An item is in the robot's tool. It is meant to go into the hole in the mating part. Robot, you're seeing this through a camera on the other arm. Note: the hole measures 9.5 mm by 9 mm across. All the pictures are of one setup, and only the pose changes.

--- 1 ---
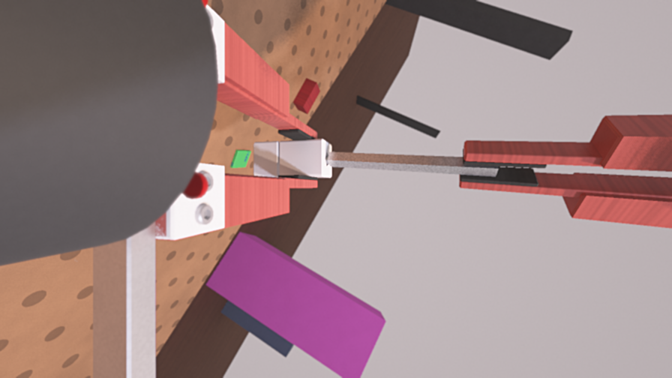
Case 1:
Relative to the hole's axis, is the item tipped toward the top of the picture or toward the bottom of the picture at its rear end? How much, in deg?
4° down
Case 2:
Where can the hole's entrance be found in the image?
(327, 159)
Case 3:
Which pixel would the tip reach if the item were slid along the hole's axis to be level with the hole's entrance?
(326, 159)

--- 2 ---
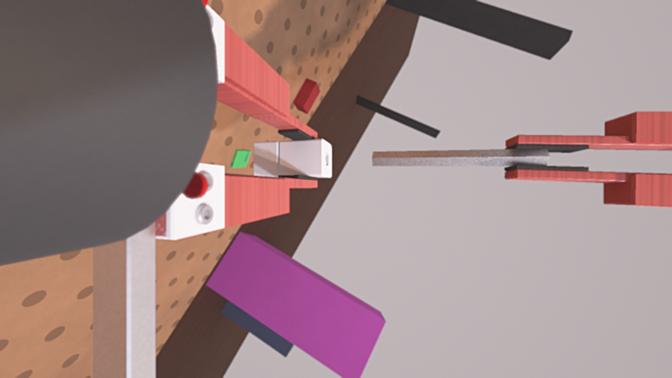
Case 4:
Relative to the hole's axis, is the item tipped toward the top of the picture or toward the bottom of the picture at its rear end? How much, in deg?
1° down
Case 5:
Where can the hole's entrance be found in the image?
(327, 159)
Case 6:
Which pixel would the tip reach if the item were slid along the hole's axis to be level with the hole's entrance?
(329, 160)

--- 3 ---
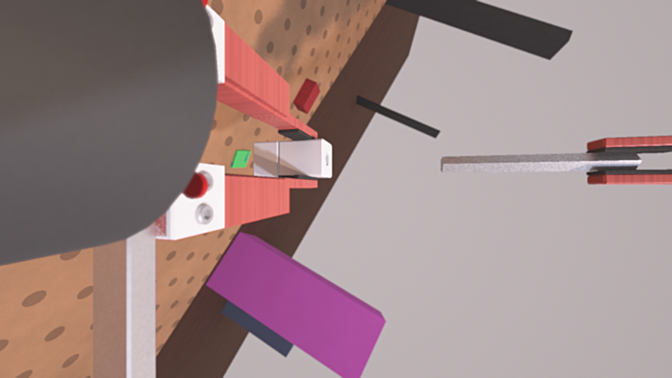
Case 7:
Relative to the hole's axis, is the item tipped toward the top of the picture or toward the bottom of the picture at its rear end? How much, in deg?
0°
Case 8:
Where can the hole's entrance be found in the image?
(327, 159)
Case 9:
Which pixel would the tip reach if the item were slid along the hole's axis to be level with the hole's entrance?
(327, 166)

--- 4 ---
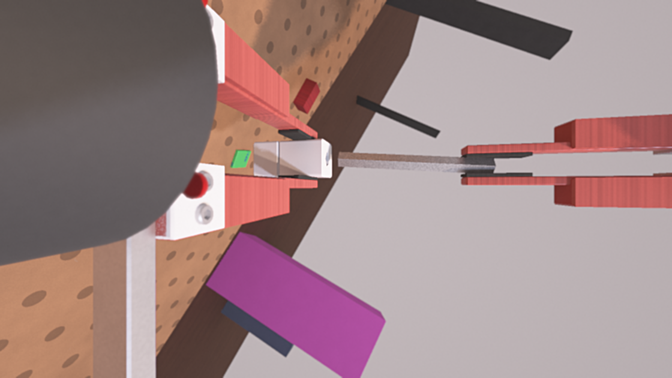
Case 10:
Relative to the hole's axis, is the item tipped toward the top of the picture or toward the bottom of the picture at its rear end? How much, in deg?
4° down
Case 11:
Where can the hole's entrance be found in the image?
(327, 159)
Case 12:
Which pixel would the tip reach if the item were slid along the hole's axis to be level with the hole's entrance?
(328, 159)

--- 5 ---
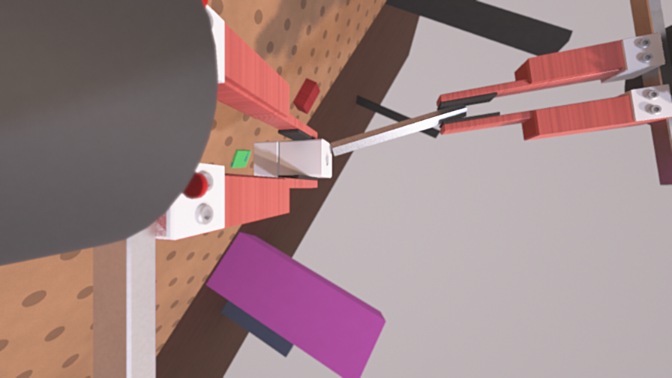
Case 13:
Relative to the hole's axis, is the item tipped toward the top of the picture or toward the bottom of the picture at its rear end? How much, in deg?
15° up
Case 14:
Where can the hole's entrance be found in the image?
(327, 159)
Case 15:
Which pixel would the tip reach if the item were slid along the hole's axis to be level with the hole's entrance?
(330, 149)

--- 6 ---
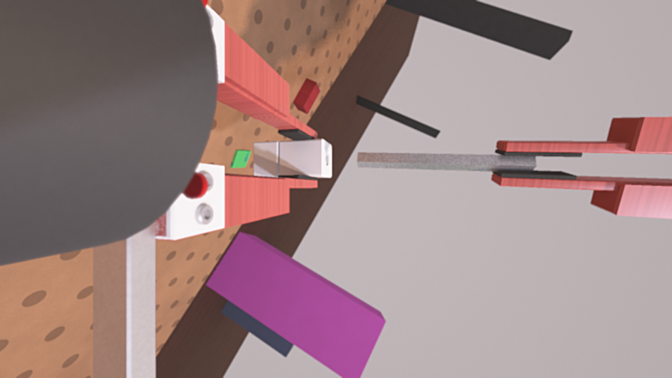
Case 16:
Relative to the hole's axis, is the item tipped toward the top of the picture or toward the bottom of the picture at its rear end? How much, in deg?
3° down
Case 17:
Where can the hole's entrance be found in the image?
(327, 159)
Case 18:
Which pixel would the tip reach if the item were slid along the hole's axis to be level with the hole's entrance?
(324, 160)

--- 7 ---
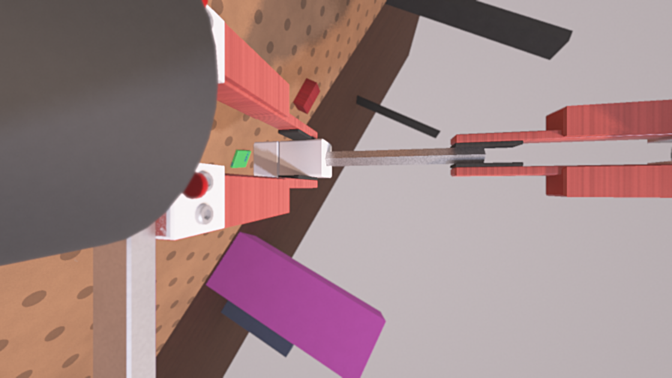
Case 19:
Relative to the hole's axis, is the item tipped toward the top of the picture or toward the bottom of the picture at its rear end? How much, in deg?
0°
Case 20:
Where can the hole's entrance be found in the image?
(327, 159)
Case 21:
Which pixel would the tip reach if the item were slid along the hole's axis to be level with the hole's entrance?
(327, 159)

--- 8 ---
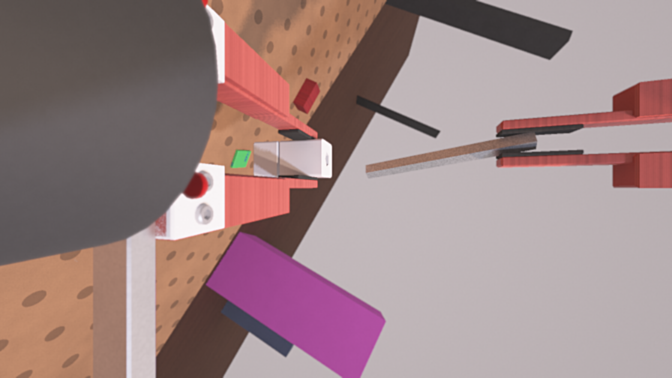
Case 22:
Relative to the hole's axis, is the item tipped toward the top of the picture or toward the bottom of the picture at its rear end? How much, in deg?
10° up
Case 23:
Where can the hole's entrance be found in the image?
(327, 159)
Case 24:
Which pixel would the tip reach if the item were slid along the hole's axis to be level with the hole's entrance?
(331, 171)
